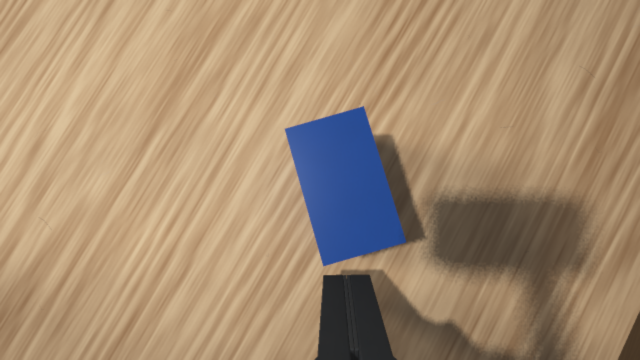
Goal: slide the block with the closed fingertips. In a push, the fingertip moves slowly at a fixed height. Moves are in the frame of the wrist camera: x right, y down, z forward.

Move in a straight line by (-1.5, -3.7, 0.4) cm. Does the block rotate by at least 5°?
Yes

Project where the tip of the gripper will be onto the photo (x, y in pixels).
(317, 213)

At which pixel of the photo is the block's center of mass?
(340, 188)

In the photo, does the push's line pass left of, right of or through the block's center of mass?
Left of it
